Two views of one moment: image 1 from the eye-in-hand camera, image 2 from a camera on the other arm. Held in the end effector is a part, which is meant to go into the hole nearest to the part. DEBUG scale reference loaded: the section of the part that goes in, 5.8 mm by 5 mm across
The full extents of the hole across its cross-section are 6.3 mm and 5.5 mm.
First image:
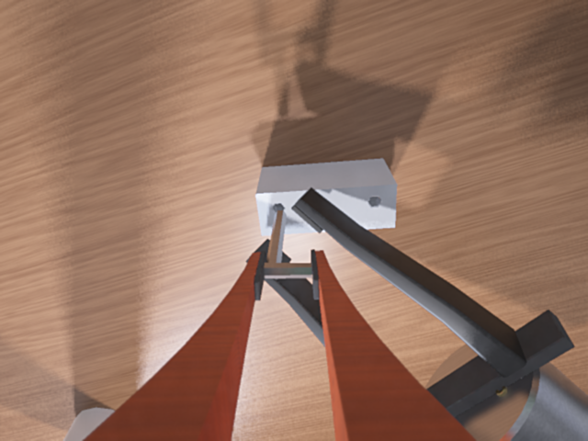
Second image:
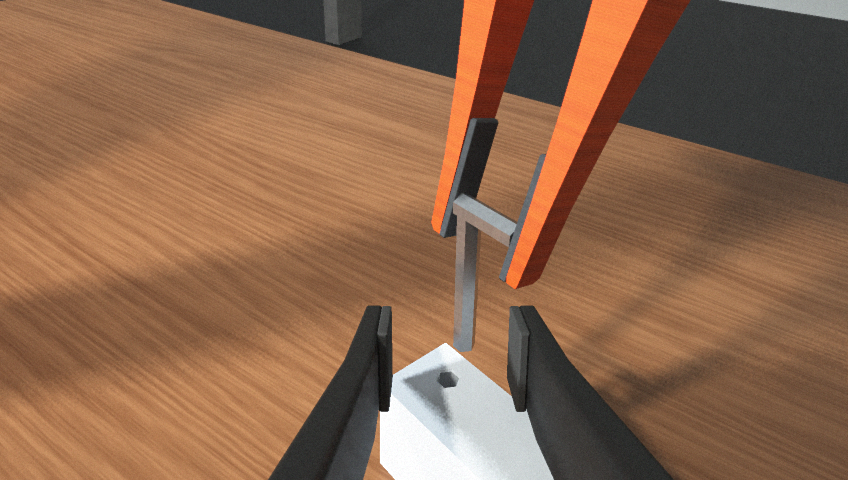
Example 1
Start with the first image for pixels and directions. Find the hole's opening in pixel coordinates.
x=278, y=208
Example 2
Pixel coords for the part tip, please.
x=280, y=214
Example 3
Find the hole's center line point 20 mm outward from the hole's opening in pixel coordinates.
x=276, y=228
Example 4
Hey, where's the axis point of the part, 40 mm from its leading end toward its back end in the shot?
x=273, y=267
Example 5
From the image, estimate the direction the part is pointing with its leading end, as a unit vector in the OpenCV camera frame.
[0.04, -0.52, 0.85]
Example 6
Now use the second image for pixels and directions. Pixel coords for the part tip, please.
x=463, y=345
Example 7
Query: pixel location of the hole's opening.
x=448, y=378
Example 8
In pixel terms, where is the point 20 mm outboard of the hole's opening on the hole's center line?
x=453, y=324
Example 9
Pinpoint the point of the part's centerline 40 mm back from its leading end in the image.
x=469, y=216
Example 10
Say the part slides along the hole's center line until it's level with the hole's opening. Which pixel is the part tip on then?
x=460, y=377
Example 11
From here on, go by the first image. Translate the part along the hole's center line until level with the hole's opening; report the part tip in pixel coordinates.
x=281, y=203
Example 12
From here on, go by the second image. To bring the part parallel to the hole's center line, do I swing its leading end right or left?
left
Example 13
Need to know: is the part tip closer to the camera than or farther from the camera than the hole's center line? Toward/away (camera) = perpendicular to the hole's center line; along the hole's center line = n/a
farther
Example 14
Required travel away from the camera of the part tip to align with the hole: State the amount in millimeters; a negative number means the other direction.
-1
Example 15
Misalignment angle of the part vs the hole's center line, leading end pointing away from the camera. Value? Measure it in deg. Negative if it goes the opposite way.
0
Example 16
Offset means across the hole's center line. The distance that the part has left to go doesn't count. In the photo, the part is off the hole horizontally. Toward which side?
The right side
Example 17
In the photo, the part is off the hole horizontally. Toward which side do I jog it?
The left side
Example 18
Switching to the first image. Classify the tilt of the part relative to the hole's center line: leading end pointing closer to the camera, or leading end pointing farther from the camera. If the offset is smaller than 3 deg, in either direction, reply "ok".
ok
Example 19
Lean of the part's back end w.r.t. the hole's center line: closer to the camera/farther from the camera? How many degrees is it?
farther, 2 deg
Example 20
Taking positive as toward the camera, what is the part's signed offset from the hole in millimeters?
+3 mm
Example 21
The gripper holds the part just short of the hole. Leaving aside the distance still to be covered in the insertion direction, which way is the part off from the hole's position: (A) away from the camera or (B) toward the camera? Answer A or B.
B
